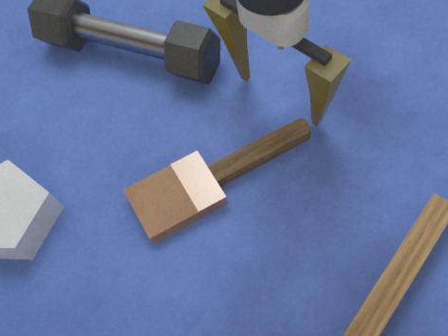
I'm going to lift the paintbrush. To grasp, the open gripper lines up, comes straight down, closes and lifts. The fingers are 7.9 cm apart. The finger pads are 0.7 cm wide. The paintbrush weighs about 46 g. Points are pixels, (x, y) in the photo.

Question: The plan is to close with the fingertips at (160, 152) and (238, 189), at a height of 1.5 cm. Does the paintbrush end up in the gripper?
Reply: No.
